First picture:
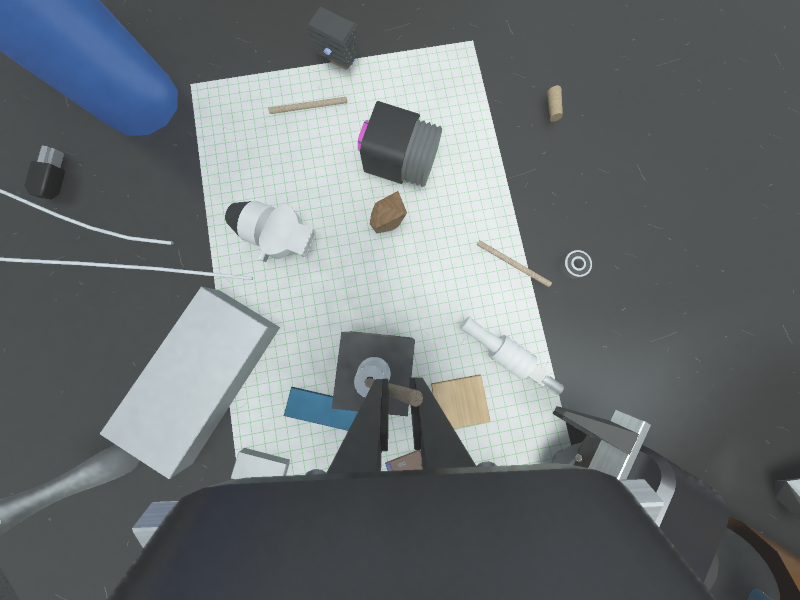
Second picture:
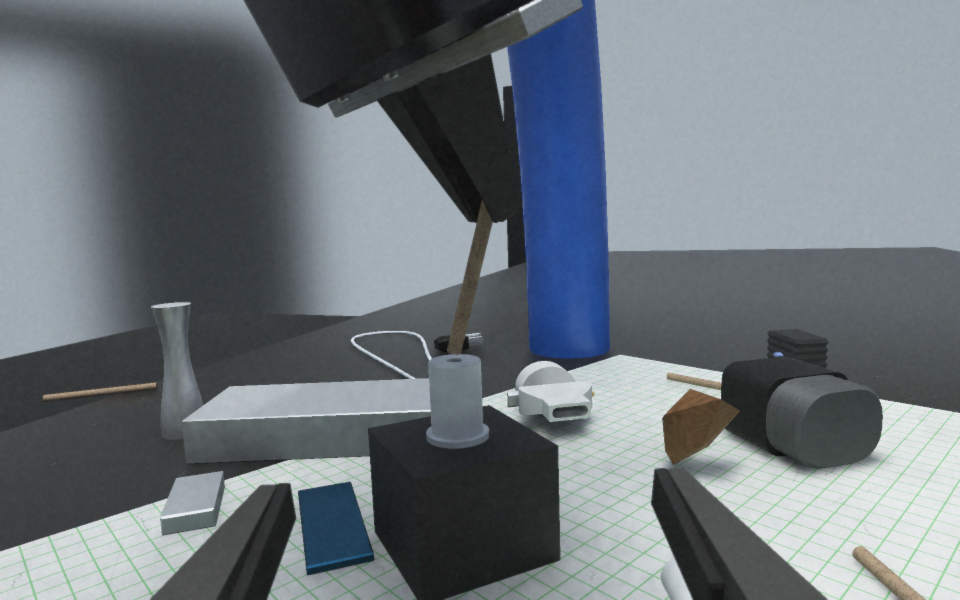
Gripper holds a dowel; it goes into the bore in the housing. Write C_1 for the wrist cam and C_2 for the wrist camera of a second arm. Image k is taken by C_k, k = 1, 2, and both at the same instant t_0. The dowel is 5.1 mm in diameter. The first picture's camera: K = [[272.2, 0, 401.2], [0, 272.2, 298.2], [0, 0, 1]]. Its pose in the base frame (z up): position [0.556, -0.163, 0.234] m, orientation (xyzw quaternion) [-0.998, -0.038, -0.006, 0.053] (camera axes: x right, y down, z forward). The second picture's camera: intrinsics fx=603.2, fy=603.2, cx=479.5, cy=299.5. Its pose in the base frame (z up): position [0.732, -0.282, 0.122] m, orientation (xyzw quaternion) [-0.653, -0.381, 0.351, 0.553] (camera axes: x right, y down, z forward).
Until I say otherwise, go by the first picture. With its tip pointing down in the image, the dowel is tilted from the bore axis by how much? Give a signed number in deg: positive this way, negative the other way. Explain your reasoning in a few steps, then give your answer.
Tip at x=369, y=382
50 mm back along its center line: x=395, y=391
If it were straight, that would be at x=356, y=408
The difference has a component of 15.0 px up in the image
At about 2.61 px/mm, that's 15.0 / 2.61 = 5.7 mm
Its back end leans asin(5.7 / 50) = 7° that way, so its tip points down in the image
Answer: 7

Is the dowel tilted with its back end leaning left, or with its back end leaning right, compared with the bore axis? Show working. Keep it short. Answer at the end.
Tip at x=369, y=382
50 mm back along its center line: x=395, y=391
If it were straight, that would be at x=356, y=408
The difference has a component of 38.8 px right
At about 2.52 px/mm, that's 38.8 / 2.52 = 15.4 mm
Its back end leans asin(15.4 / 50) = 18° that way, so its tip points left
Answer: right
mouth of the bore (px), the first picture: x=369, y=381
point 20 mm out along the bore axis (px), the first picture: x=366, y=389
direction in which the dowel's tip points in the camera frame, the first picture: [-0.32, 0.21, 0.92]
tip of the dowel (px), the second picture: x=453, y=351
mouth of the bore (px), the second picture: x=454, y=360
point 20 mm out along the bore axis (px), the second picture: x=452, y=304
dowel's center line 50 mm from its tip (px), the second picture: x=486, y=215
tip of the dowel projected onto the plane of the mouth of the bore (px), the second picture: x=454, y=360
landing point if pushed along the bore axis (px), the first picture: x=369, y=381

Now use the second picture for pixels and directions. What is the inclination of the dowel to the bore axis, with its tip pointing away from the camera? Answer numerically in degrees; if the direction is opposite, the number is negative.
13

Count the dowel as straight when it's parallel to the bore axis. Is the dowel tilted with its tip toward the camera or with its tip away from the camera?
It's tilted 13° with its tip away from the camera.
